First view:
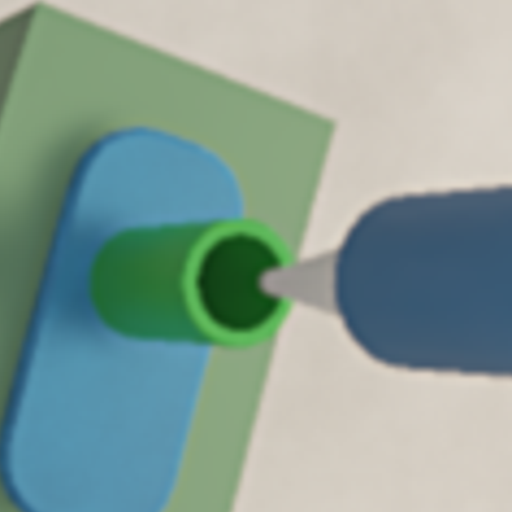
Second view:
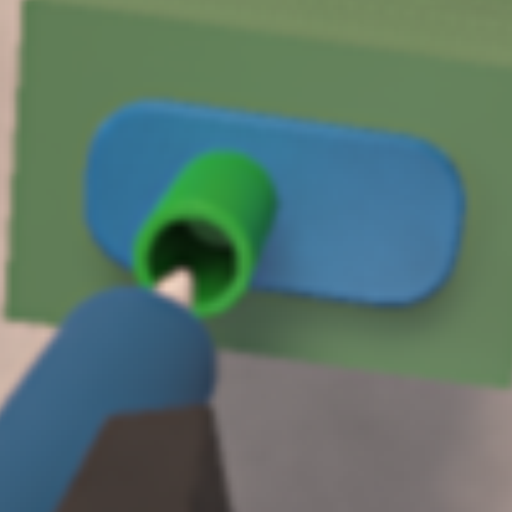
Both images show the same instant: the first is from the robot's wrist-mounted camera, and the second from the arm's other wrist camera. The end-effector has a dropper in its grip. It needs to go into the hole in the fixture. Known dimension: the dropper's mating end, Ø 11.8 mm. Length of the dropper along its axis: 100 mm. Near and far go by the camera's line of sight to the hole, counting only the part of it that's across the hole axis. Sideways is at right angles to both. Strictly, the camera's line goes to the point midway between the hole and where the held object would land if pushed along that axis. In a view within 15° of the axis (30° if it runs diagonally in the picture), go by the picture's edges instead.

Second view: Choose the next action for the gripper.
It's lined up and straight, so slide it straight in.

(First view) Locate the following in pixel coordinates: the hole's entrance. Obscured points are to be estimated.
(241, 282)

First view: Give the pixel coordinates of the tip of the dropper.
(270, 282)

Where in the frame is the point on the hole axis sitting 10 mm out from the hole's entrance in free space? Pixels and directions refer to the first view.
(276, 282)

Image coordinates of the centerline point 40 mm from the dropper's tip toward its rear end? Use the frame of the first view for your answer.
(446, 281)

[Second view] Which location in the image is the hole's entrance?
(192, 261)

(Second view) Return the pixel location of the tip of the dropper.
(182, 281)

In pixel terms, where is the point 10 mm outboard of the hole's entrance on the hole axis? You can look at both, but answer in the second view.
(180, 282)

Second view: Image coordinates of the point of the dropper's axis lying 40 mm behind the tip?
(123, 387)

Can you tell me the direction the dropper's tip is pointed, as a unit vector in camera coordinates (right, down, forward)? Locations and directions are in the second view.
[0.01, -0.32, 0.95]

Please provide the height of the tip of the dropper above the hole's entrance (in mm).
9 mm

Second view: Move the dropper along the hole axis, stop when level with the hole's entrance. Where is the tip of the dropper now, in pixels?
(192, 262)

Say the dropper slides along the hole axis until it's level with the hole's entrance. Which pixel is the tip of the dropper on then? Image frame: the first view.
(240, 282)

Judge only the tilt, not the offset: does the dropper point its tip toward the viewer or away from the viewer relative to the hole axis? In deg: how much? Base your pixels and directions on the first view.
Away, 0.1 degrees
